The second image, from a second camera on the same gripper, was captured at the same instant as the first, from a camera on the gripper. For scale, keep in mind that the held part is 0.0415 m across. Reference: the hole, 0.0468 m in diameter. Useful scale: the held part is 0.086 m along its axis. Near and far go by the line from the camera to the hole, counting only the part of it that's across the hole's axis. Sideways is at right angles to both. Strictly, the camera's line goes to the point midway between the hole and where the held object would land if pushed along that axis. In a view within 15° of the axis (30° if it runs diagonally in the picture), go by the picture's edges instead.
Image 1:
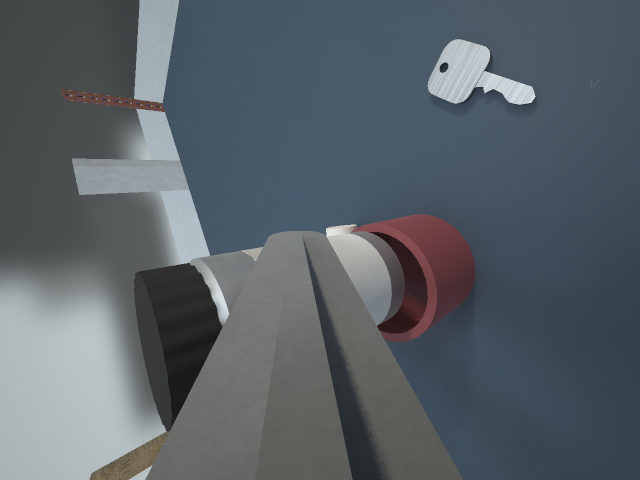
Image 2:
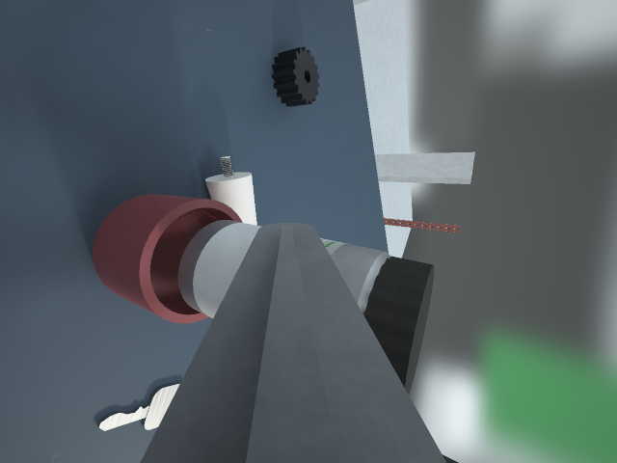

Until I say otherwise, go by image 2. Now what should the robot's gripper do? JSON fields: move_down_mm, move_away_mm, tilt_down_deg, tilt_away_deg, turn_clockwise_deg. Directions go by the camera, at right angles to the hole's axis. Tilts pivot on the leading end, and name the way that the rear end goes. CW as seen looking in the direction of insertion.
{"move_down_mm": 0.0, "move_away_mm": -5.4, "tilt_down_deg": -2, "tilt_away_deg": -1, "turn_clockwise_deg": 0}
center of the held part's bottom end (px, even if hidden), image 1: (366, 275)
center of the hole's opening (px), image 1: (378, 282)
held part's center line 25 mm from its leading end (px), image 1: (326, 289)
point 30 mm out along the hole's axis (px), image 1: (330, 304)
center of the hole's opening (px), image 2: (205, 261)
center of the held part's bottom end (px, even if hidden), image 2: (218, 264)
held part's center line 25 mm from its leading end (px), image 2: (260, 278)
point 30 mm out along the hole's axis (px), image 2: (256, 275)
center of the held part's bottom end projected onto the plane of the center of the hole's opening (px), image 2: (214, 263)
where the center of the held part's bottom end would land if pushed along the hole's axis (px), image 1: (370, 274)
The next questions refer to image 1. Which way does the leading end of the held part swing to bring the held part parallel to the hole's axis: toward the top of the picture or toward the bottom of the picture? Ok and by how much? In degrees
up, 2 degrees
